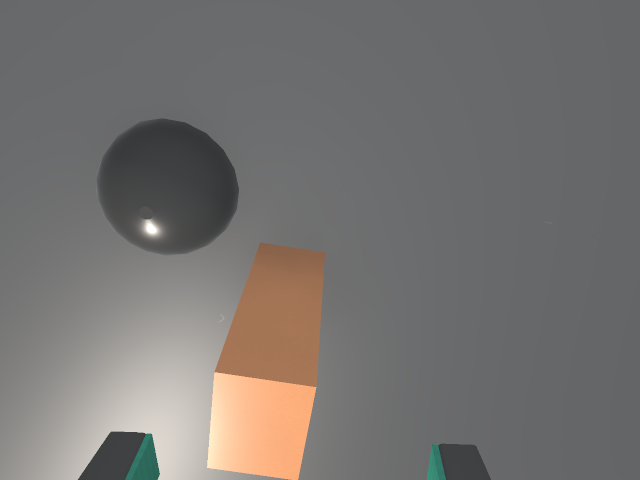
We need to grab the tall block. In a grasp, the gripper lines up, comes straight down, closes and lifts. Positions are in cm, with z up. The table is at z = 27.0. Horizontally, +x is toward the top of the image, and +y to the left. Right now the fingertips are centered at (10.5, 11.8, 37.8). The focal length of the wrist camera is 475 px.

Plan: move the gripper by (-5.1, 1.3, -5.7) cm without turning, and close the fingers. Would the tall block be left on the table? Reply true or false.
true

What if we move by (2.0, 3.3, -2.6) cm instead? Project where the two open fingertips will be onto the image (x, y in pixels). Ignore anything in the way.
(67, 329) and (305, 336)
